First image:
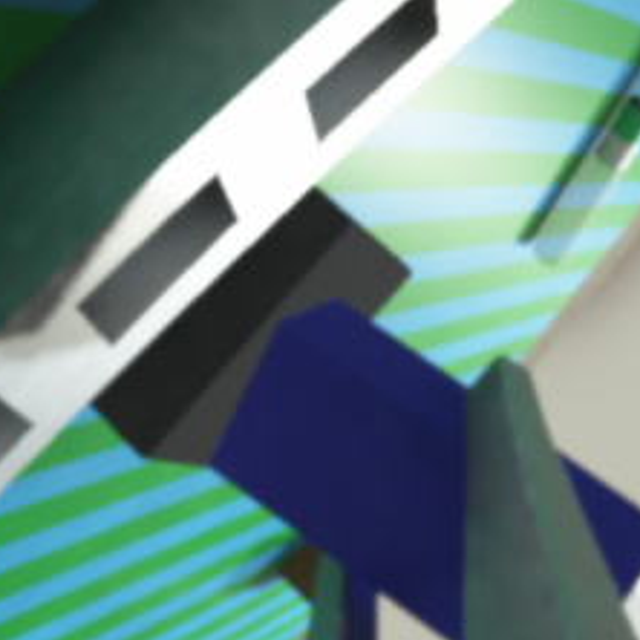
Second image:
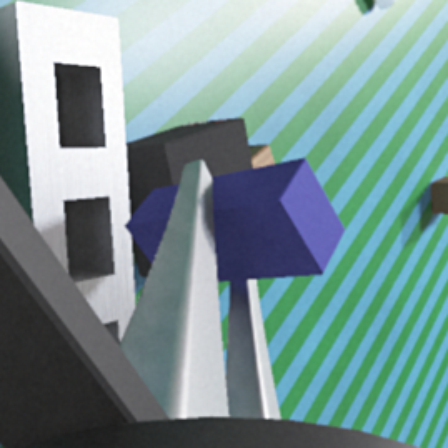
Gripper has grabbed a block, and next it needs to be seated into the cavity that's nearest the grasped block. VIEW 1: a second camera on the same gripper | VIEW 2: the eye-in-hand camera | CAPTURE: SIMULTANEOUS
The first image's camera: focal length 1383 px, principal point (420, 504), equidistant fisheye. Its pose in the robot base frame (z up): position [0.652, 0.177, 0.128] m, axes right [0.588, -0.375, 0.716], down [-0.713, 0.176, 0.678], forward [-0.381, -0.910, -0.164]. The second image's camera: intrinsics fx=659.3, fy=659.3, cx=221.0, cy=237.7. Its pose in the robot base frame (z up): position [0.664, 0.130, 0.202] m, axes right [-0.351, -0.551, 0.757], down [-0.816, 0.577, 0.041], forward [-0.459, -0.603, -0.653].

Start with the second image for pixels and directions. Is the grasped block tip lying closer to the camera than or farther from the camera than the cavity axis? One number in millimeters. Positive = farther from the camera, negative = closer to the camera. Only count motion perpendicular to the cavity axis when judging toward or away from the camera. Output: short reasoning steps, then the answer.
The second image: tip at (160, 237), cavity at (90, 238)
The first image: tip at (271, 380), cavity at (162, 261)
Let g be the gap along the axis, d the offset away from the second image's camera, and s the offset downward in the second image
s ≈ -1.4 mm
In the second image it looks 17.5 mm out along the axis: 0.62 g + 0.79 d + 0.01 s = 17.5
In the first image it looks 18.4 mm out along the axis: 0.91 g + 0.39 d - 0.11 s = 18.4
Solving: g = 15.9 mm, d = 9.7 mm
Answer: 9.7

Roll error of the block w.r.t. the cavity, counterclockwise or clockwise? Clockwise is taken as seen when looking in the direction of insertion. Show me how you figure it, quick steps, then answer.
Across its tip, its midline runs from (138, 207) to (181, 266)
Matched to the cavity, that would run from (154, 198) to (166, 277)
So it's rolled about 35° counterclockwise
Answer: Counterclockwise

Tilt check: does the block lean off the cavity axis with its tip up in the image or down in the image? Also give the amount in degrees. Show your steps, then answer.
Tip at (160, 237)
30 mm back along its center line: (251, 225)
If it were straight, that would be at (253, 243)
The difference has a component of 18.0 px up in the image
At about 4.46 px/mm, that's 18.0 / 4.46 = 4.0 mm
Its back end leans asin(4.0 / 30) = 8° that way, so its tip points down in the image
Answer: 8° down

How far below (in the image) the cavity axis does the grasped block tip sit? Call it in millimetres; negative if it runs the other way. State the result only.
-1.4

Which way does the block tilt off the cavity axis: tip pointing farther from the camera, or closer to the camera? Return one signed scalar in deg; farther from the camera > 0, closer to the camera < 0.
1
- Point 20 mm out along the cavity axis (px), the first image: (286, 379)
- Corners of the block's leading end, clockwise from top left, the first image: (278, 319), (336, 296), (265, 433), (205, 466)
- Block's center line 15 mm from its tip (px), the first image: (376, 454)
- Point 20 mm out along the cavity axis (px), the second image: (142, 242)
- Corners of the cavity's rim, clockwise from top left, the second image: (62, 199), (110, 195), (115, 274), (68, 284)
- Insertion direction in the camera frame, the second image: [-0.76, -0.04, 0.65]
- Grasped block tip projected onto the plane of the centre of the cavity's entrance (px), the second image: (119, 235)
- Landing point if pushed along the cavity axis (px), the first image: (179, 292)

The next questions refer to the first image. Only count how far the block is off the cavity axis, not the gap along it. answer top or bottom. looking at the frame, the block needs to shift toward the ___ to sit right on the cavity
top
